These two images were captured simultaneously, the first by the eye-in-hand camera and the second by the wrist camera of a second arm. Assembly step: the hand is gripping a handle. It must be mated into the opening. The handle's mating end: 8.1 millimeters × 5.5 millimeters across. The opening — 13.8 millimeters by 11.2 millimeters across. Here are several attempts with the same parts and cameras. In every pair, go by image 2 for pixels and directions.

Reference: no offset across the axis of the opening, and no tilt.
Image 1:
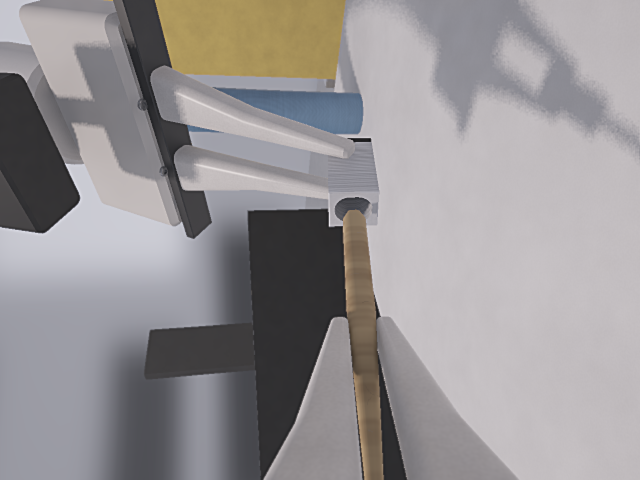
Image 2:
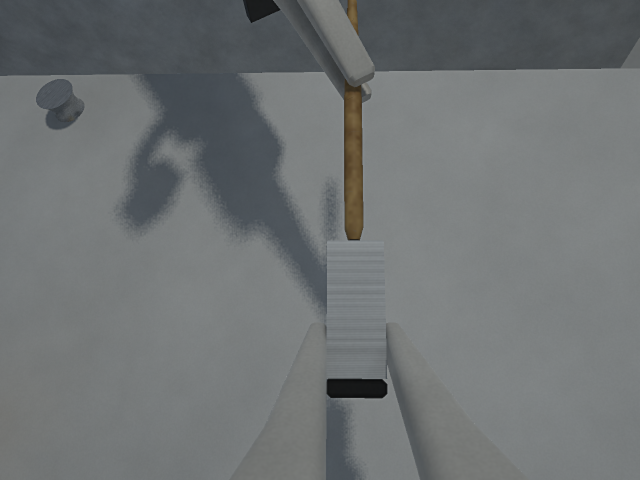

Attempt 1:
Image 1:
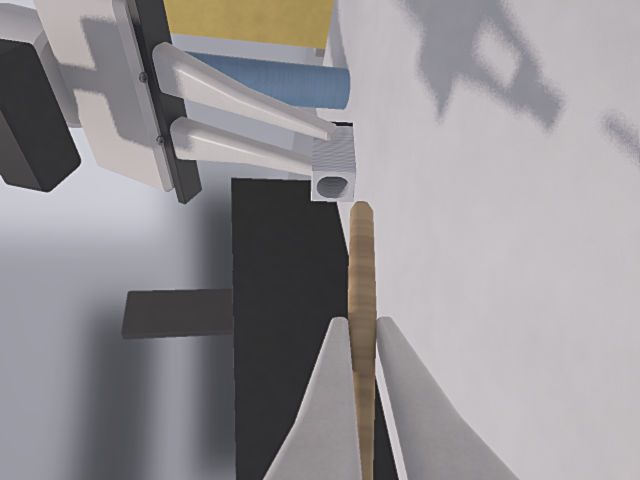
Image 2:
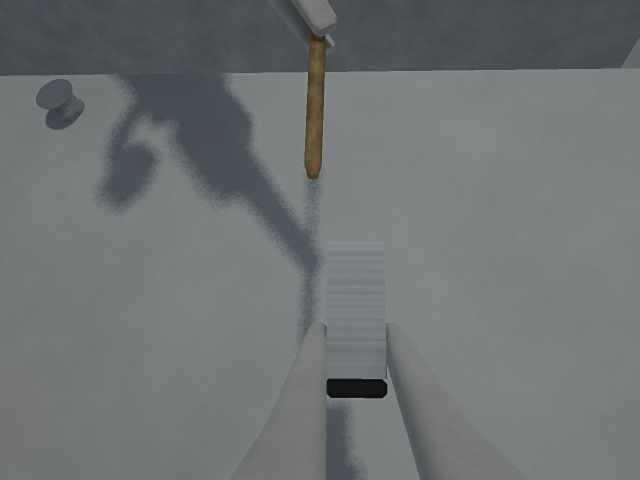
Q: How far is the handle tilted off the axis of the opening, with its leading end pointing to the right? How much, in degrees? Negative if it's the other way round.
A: -1

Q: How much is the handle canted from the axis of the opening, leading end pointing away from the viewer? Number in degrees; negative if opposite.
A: 3

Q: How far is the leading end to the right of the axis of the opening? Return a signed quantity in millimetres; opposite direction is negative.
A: -12.8

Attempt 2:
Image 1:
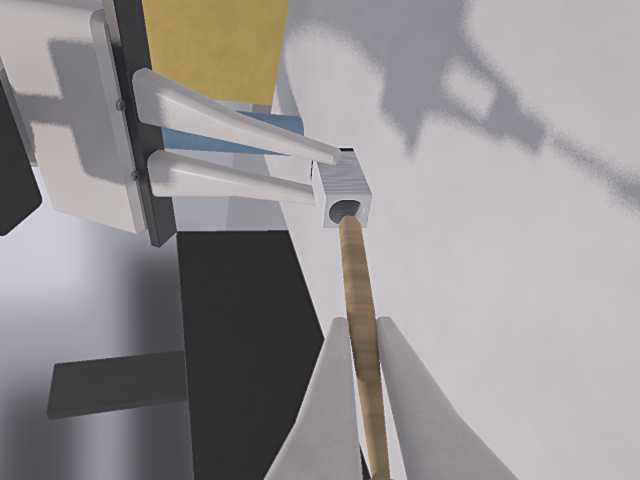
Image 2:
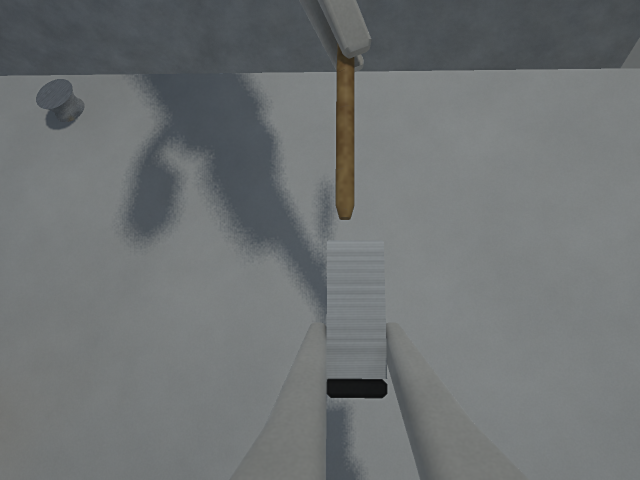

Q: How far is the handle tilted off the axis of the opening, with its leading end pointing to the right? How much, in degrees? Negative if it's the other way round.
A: 0

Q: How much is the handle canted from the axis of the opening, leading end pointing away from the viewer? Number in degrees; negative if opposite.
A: 6

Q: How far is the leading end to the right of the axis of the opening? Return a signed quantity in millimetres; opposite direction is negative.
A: -2.6

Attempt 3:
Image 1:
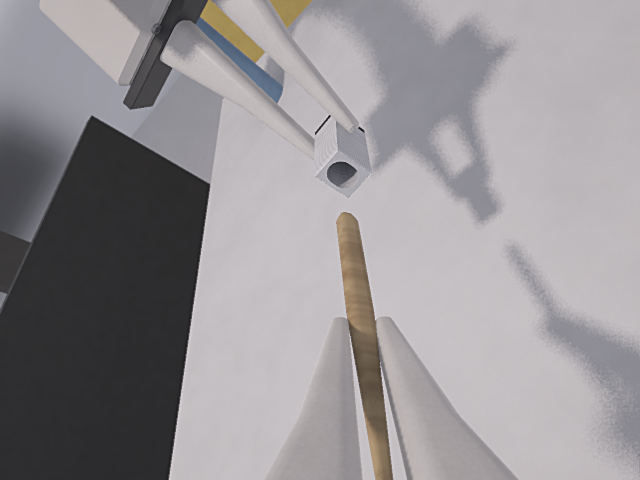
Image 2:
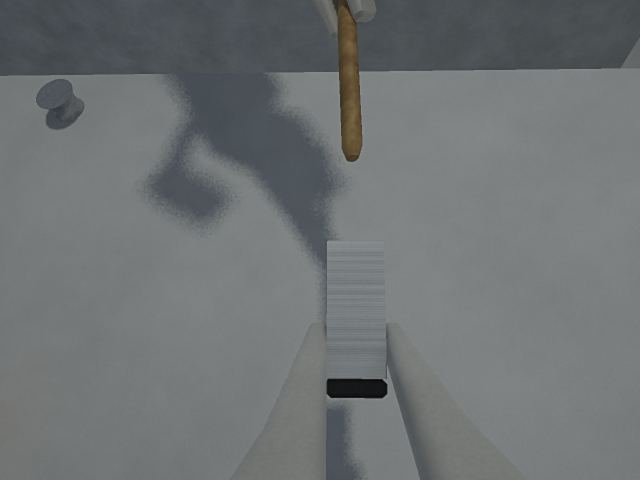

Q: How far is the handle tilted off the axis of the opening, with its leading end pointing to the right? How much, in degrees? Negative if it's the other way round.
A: 2

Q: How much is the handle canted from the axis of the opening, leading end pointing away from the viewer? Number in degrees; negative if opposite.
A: -1

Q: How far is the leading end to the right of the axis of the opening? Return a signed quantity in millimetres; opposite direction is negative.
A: -0.2

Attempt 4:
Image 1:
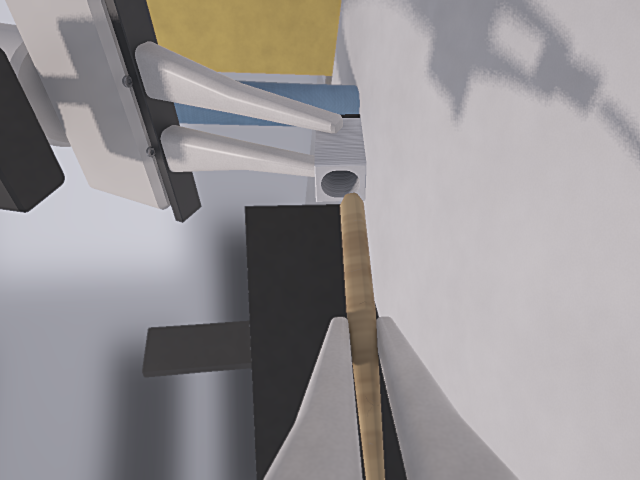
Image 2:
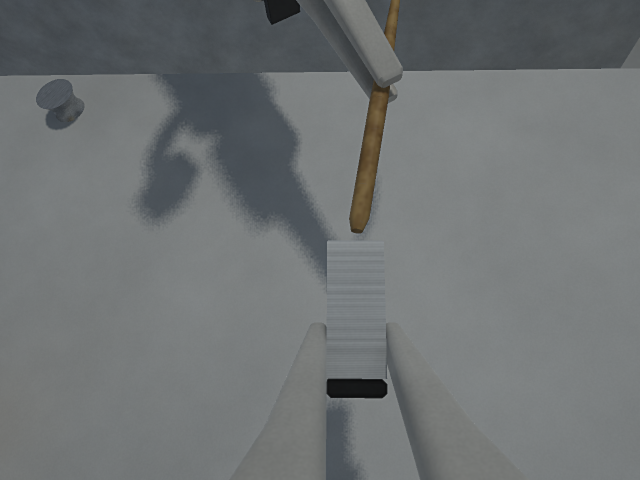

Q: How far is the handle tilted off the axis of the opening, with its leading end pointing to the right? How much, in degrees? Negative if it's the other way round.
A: -10

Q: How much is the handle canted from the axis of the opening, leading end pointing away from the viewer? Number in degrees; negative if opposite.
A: -2

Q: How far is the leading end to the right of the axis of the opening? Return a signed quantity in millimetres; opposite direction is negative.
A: 0.9
